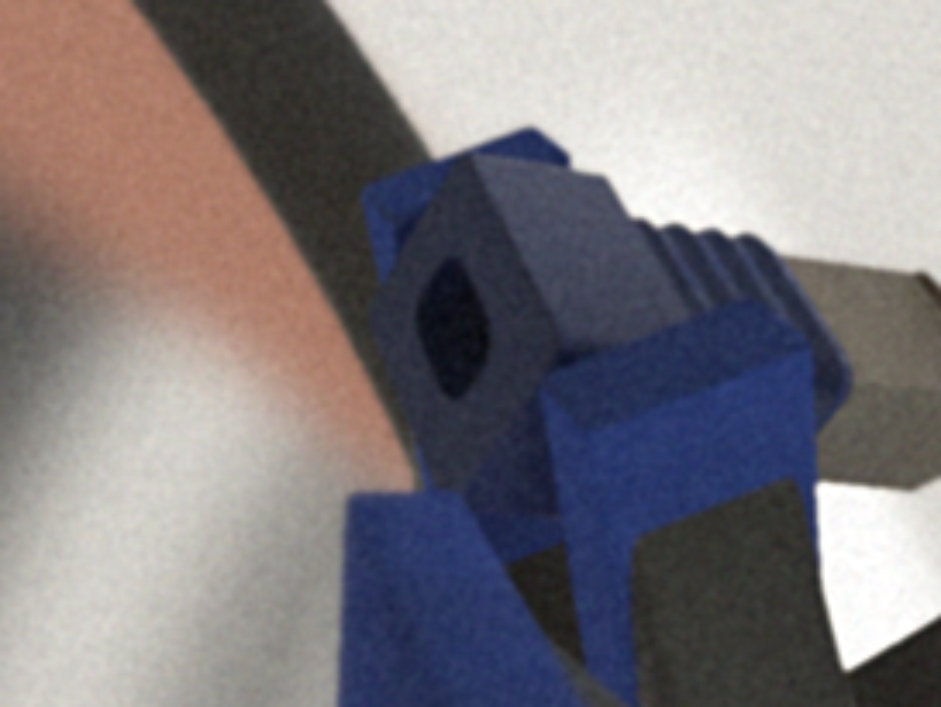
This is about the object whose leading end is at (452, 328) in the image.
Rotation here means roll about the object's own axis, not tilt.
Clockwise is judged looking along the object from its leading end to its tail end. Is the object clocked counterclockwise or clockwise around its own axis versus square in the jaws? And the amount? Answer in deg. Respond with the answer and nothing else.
17° clockwise
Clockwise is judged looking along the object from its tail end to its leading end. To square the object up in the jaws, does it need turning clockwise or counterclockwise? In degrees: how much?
17° clockwise
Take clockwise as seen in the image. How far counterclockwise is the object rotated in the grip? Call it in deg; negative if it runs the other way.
-17
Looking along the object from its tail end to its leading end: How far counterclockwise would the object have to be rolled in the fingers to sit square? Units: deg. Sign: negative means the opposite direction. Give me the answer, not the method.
-17
